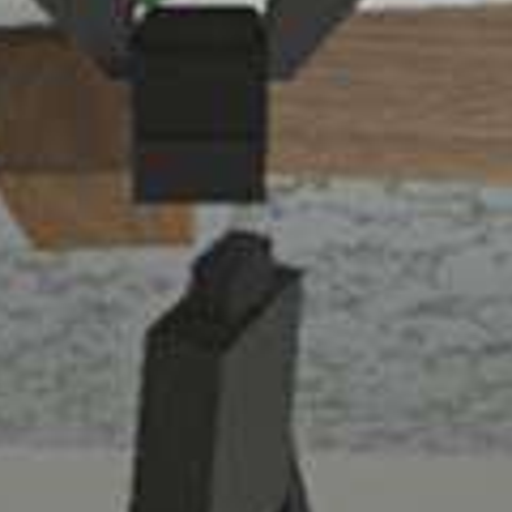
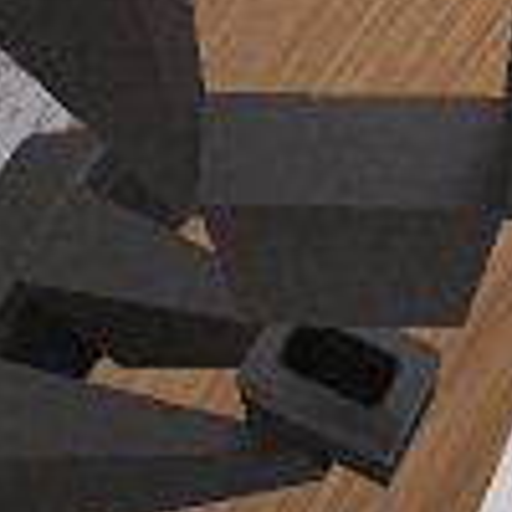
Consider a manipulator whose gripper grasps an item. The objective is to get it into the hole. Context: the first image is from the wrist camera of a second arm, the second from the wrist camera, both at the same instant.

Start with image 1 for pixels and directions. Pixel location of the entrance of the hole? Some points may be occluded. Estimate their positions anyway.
(201, 170)

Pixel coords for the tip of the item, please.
(233, 249)

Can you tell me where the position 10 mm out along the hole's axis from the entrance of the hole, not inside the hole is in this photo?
(201, 228)

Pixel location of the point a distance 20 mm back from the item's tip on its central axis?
(224, 357)

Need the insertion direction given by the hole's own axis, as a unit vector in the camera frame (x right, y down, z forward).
[0.00, -0.96, -0.27]

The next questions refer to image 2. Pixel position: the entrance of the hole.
(339, 362)

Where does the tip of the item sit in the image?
(354, 303)

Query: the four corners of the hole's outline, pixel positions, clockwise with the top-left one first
(303, 315), (401, 361), (376, 410), (276, 362)

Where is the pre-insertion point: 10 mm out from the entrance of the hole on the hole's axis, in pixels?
(338, 339)

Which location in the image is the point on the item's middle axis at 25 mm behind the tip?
(353, 246)

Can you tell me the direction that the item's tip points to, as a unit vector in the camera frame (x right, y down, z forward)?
[0.00, 0.39, 0.92]

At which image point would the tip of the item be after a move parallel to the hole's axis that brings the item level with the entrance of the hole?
(354, 336)

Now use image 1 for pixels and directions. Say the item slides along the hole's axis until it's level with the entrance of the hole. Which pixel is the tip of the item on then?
(234, 169)

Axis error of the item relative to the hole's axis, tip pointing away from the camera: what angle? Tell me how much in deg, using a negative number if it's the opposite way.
-2

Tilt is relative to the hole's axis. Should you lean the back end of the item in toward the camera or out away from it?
toward

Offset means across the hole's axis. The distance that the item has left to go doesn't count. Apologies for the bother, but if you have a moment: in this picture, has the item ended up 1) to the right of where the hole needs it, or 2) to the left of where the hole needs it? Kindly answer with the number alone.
1

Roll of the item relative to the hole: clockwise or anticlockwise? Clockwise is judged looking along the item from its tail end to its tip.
anticlockwise

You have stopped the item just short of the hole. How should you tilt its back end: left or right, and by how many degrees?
Right, 4°

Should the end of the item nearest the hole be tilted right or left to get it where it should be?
left

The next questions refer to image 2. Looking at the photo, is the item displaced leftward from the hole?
No
